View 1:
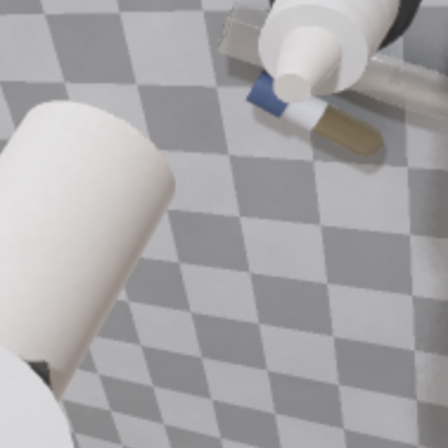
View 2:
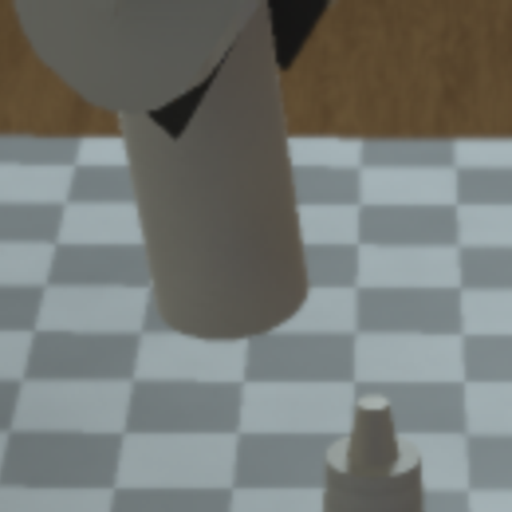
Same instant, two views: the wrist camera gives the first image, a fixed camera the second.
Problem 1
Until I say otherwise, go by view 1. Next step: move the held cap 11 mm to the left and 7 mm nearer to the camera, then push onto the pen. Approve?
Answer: No. That move goes the wrong way. Tilt the held cap's rear end 12° nearer to the camera, pivoting on its leading end. Move the held cap 11 mm to the right and 7 mm nearer to the camera. Then push it straight on.
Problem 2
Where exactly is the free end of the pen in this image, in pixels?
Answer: (291, 88)
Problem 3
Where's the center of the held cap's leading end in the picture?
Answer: (98, 158)
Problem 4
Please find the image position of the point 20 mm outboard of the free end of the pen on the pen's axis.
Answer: (210, 243)
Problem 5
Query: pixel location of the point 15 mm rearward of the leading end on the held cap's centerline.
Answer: (16, 291)
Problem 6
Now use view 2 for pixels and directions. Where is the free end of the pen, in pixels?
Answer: (373, 402)
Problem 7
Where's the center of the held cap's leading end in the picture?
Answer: (232, 296)
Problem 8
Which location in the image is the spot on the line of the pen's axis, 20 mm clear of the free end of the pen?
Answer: (372, 209)
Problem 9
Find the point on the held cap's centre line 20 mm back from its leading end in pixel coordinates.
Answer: (201, 111)
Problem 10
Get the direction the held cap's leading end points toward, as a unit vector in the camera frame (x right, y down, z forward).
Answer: [0.09, 0.66, 0.75]
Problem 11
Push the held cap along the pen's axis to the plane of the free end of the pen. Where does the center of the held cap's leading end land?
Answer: (236, 401)
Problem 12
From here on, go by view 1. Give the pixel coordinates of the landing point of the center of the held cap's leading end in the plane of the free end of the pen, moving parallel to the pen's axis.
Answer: (146, 84)
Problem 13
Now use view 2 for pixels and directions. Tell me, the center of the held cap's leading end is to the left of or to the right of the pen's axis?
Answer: Left
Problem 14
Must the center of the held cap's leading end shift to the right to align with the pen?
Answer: Yes
